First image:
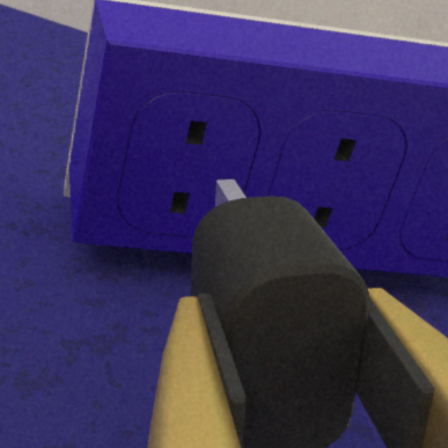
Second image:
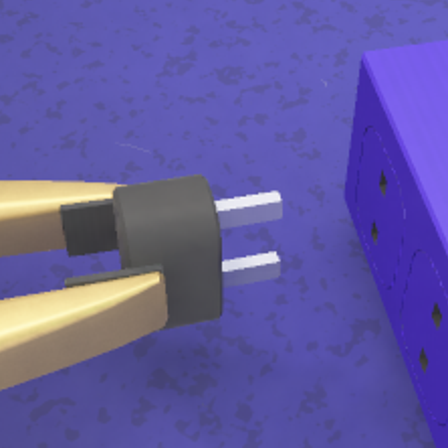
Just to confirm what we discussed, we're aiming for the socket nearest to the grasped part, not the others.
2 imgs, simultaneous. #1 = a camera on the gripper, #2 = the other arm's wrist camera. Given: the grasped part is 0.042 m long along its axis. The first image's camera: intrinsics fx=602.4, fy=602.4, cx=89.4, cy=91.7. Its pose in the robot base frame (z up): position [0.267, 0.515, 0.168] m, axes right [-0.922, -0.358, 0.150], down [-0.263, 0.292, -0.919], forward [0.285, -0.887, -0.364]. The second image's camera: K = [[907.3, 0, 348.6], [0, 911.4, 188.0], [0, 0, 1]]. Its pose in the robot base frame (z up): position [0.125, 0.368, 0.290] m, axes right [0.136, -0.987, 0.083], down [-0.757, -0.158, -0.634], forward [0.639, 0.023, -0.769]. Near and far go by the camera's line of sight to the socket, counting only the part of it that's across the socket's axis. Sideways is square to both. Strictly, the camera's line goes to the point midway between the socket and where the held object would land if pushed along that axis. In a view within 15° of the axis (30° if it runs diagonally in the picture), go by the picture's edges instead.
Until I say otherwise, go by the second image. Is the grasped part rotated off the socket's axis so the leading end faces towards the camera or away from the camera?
away
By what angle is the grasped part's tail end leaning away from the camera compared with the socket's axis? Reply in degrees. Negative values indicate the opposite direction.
-3
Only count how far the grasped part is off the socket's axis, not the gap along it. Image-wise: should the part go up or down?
Up
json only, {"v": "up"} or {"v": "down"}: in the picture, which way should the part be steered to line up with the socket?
{"v": "up"}
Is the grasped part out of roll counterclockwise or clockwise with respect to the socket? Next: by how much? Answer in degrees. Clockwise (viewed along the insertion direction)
10° counterclockwise
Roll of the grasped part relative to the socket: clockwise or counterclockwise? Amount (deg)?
10° counterclockwise
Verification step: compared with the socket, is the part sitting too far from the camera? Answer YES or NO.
NO
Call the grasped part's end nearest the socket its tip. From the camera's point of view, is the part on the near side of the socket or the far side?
The near side.
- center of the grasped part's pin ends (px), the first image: (221, 233)
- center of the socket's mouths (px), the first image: (187, 168)
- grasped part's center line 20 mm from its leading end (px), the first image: (250, 288)
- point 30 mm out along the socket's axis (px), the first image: (214, 233)
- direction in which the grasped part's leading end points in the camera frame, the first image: [-0.08, -0.33, 0.94]
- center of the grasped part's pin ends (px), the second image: (280, 235)
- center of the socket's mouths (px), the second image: (378, 209)
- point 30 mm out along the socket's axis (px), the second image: (274, 228)
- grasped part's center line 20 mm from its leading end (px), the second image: (207, 248)
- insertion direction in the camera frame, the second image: [0.95, -0.17, 0.24]
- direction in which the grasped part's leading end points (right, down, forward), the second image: [0.94, -0.16, 0.29]
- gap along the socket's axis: 28.8 mm
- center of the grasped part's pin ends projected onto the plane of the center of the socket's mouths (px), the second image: (380, 216)
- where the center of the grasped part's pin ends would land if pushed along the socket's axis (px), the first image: (194, 171)
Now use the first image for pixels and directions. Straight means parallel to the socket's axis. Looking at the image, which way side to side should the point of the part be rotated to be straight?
Right
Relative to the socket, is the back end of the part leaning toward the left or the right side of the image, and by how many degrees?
Toward the right side, 3 degrees
